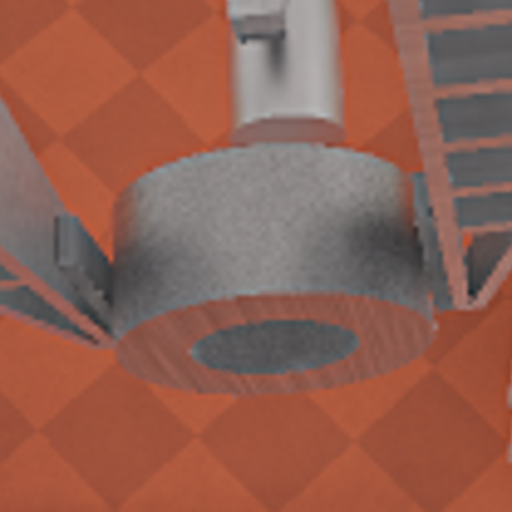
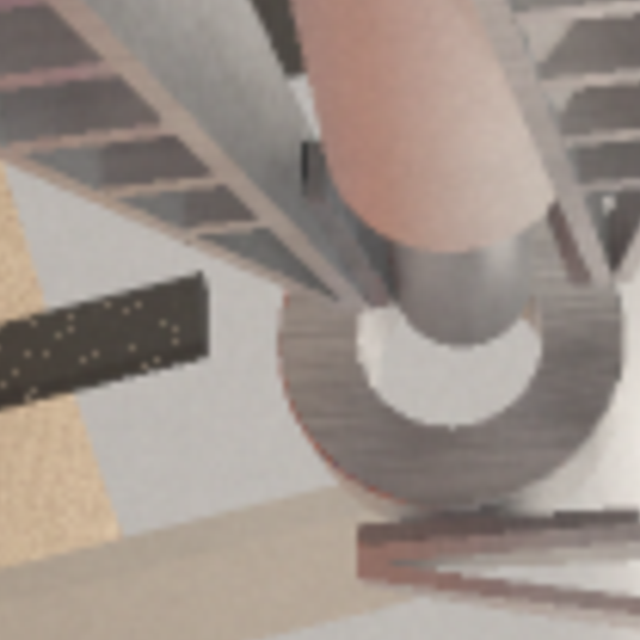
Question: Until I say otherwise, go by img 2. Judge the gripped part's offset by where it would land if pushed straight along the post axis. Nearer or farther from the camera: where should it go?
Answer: farther
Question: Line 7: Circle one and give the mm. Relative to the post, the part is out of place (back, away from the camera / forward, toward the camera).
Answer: Forward, toward the camera, 2.7 mm
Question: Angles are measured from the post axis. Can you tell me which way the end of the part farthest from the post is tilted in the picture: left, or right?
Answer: Right
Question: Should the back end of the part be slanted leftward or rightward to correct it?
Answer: It should be slanted leftward.
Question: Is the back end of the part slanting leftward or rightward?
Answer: It slants rightward.
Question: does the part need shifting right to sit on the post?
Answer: yes
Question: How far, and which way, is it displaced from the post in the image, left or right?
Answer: 1.5 mm left
